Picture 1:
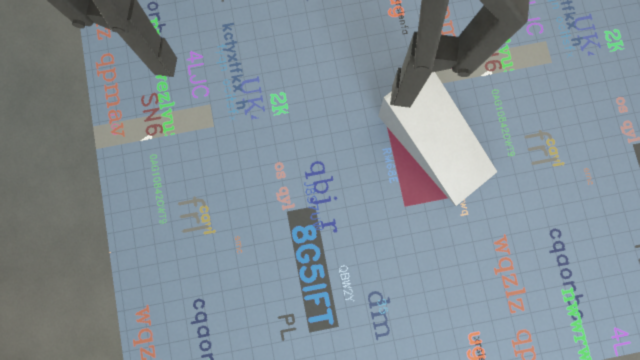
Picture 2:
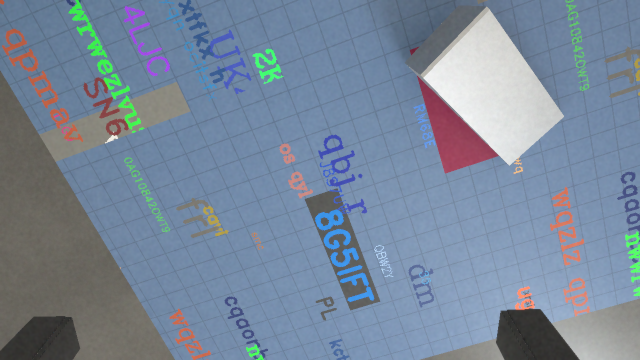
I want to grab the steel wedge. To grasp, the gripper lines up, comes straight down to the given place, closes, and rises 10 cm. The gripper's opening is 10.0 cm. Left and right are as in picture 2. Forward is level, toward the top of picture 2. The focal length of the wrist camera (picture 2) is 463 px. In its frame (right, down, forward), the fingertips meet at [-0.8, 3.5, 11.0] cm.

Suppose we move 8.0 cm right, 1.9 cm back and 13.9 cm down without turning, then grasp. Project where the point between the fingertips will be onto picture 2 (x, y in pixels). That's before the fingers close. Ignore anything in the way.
[456, 185]

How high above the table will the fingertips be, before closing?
2.7 cm

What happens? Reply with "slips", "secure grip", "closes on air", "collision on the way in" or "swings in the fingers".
closes on air

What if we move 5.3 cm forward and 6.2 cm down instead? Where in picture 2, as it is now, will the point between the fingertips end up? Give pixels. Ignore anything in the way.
[295, 66]

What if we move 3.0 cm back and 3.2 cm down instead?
[295, 340]
